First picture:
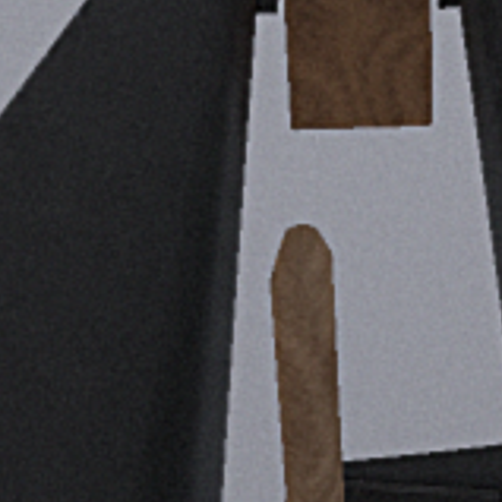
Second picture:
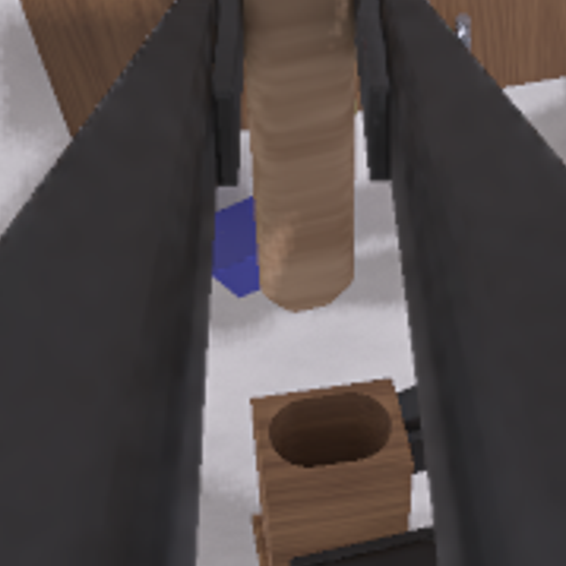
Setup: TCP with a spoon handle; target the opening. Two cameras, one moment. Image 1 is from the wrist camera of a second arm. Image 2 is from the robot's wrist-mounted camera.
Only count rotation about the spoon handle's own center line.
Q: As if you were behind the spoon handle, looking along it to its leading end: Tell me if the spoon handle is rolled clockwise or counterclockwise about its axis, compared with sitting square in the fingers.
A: Counterclockwise
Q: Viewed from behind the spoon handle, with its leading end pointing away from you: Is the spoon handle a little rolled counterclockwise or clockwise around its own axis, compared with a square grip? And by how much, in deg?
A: Counterclockwise, 14°
